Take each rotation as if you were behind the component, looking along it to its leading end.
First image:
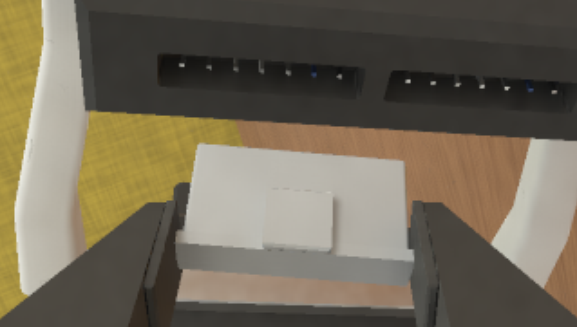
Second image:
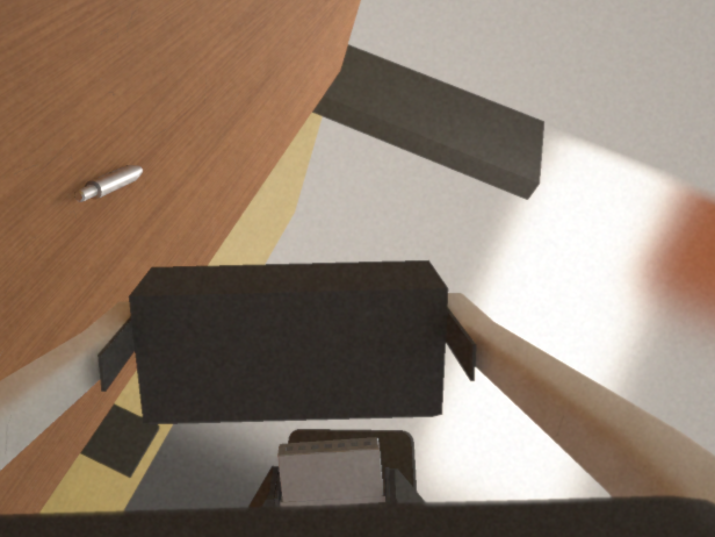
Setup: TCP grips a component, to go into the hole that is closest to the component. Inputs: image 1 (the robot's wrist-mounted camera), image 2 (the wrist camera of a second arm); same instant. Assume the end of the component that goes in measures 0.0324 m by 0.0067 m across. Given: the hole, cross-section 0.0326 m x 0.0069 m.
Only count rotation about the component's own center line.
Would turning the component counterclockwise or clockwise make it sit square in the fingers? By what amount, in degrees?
counterclockwise, 5°
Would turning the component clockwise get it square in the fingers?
no
